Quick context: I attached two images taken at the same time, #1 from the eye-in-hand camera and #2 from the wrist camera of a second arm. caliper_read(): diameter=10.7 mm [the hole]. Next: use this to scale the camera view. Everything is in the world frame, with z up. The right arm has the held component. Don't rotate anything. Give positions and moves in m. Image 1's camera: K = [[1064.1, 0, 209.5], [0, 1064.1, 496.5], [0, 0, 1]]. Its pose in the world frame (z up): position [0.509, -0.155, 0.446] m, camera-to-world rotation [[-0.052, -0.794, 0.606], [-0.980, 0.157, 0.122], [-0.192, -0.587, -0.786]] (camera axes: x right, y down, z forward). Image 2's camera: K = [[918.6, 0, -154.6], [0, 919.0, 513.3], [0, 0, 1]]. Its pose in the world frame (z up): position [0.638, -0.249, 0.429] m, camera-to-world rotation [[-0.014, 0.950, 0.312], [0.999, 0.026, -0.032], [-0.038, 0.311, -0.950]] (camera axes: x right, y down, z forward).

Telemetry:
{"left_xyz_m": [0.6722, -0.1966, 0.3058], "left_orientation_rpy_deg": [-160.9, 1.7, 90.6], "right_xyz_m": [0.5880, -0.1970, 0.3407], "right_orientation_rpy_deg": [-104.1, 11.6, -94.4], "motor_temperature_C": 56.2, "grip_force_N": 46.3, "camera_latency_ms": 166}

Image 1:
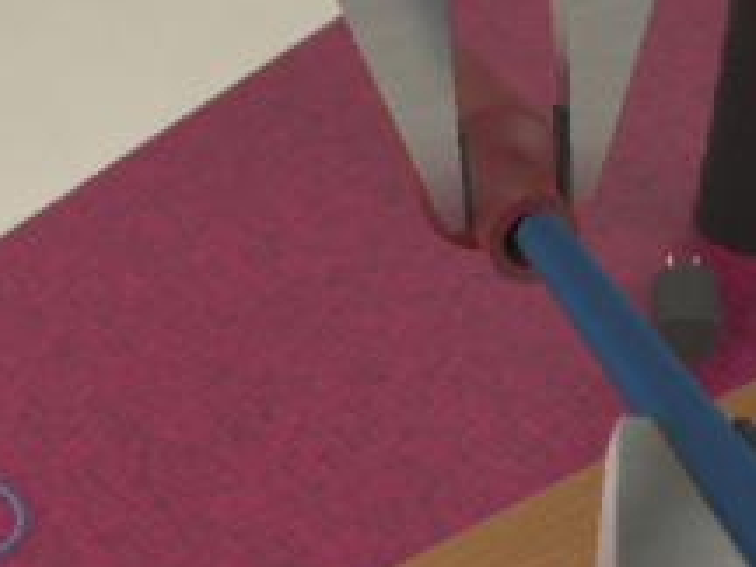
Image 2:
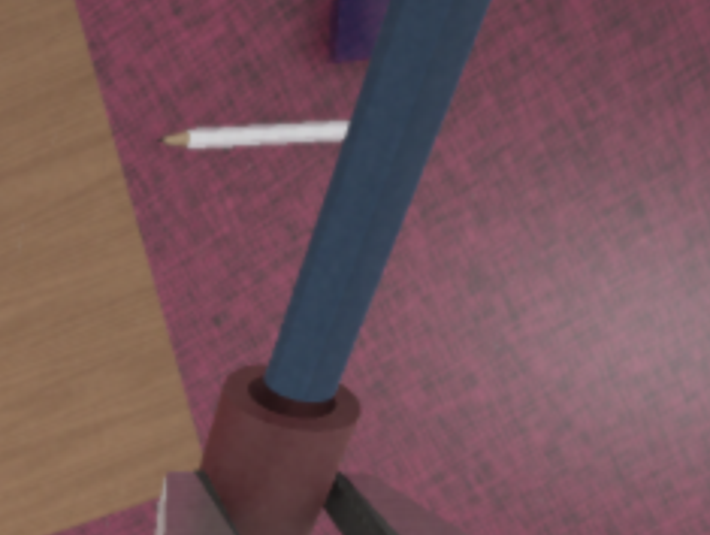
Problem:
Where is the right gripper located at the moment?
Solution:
[0.5880, -0.1970, 0.3407]
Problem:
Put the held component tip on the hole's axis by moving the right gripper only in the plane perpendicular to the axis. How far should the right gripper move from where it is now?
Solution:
[-0.0007, 0.0006, -0.0019]
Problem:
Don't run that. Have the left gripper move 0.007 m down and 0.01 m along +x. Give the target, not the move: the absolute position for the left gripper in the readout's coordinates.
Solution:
[0.6822, -0.1966, 0.2988]
